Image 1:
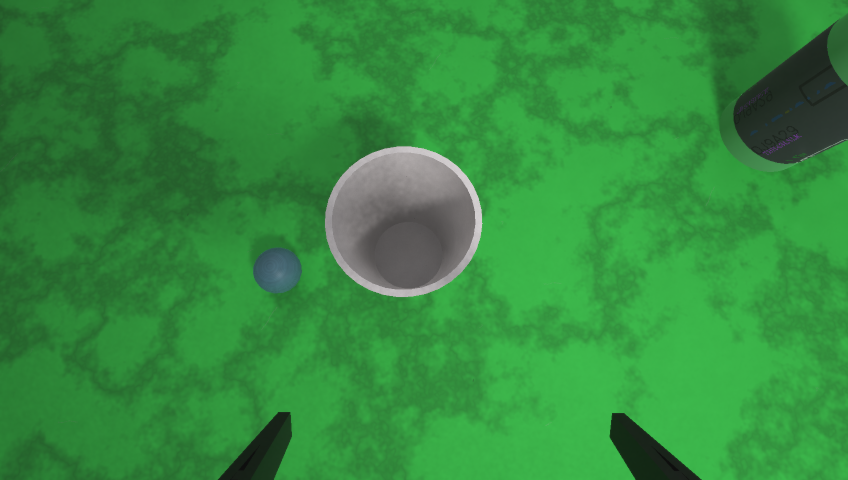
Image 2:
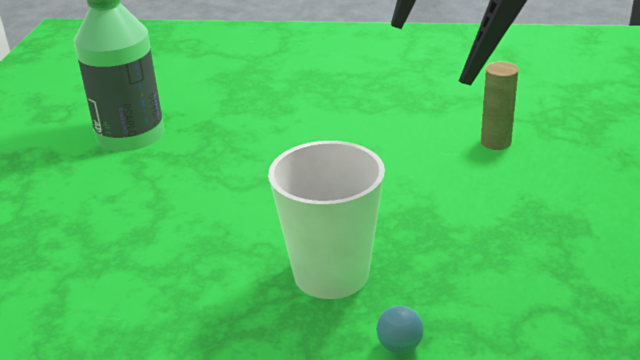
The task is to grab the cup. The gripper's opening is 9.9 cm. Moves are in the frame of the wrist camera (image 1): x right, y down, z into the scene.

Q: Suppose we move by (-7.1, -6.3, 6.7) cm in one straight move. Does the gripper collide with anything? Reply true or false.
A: false
